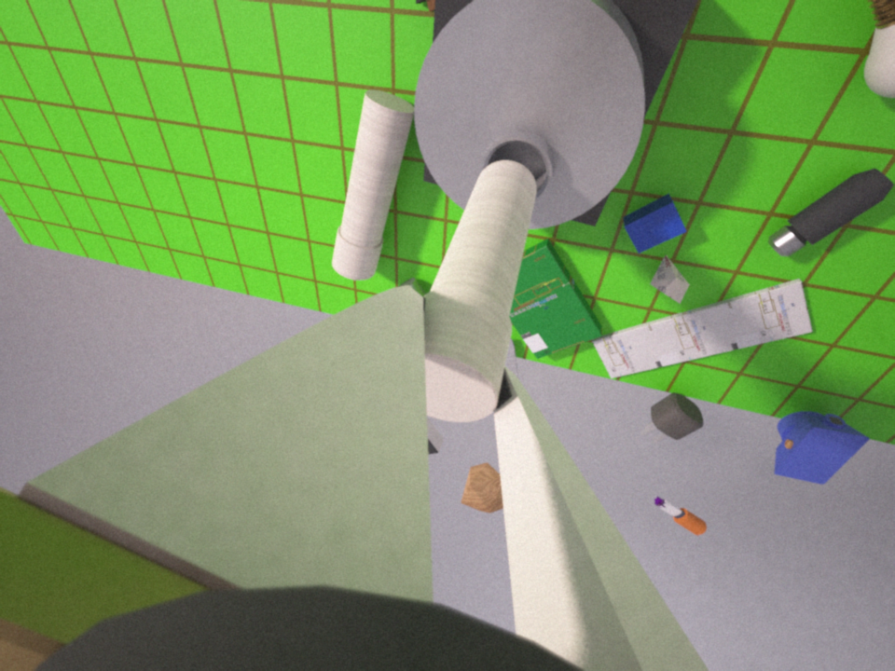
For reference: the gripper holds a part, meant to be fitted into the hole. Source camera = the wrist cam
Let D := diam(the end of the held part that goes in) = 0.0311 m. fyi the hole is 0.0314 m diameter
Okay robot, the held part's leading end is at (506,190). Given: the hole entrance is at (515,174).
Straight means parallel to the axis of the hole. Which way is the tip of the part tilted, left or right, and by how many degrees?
Left, 2.7 degrees
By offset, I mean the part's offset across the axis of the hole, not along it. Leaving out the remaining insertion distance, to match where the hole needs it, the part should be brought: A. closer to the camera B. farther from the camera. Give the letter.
A
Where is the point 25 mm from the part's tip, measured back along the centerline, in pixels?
(497,215)
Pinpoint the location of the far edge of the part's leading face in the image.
(495,214)
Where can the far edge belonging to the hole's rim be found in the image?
(504,199)
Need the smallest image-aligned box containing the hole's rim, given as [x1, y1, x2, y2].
[486, 144, 545, 201]
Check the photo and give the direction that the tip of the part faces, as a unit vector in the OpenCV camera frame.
[0.25, -0.72, 0.64]
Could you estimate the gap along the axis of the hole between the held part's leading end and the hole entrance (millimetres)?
10.9
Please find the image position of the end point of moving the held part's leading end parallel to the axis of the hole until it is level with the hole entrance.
(510,180)
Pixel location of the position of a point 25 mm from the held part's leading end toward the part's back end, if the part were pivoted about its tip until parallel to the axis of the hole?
(495,215)
